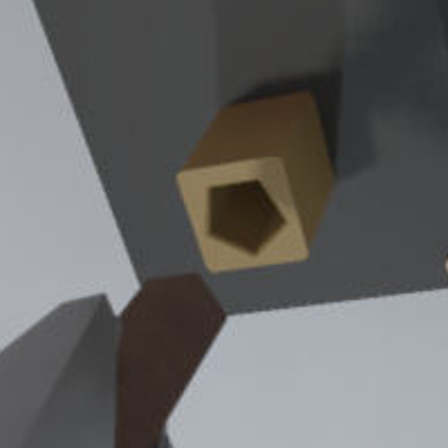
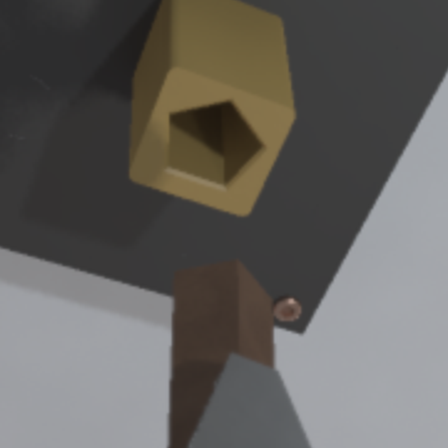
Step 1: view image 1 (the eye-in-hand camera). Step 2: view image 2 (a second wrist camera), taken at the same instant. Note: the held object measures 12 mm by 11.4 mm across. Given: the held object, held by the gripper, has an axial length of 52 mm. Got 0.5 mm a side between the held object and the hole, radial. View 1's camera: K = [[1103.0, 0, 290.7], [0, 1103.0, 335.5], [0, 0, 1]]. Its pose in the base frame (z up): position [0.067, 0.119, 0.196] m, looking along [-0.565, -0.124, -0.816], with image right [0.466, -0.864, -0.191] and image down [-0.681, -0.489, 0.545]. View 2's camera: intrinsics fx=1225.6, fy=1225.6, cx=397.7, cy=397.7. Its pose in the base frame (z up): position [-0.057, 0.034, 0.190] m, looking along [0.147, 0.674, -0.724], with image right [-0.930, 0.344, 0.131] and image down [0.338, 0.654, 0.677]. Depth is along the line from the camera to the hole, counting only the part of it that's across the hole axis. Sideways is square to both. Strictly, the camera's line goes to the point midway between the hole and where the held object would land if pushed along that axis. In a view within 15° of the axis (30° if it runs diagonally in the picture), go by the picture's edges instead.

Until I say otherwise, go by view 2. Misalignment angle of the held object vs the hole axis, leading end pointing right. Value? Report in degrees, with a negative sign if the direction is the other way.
2
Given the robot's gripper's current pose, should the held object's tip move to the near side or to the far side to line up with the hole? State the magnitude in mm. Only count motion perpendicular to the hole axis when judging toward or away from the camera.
1.8 mm to the near side
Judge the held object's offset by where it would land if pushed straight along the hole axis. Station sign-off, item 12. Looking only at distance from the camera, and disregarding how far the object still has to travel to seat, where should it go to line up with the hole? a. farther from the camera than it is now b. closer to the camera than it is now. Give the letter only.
b
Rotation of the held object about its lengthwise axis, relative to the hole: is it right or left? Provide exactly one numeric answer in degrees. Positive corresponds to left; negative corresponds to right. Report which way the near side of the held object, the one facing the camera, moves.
0
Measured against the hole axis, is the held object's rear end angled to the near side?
No
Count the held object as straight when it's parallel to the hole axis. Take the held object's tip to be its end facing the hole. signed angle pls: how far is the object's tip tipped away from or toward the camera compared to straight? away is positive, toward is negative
-5°
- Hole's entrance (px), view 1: (243, 216)
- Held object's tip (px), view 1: (182, 309)
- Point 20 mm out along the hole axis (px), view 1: (211, 280)
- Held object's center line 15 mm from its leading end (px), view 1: (145, 364)
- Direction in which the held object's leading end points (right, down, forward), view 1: [0.22, -0.47, 0.86]
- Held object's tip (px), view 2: (217, 297)
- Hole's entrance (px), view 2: (211, 145)
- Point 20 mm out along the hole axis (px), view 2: (214, 232)
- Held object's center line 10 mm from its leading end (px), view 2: (217, 359)
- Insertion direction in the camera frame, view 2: [-0.13, -0.68, 0.72]
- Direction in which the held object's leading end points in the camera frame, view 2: [-0.10, -0.74, 0.67]
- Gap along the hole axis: 30.3 mm
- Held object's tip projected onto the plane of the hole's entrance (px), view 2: (212, 157)
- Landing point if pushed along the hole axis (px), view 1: (235, 207)
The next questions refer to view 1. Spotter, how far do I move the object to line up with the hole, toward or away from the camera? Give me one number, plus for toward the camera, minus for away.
-0.8 mm
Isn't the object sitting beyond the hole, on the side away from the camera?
No
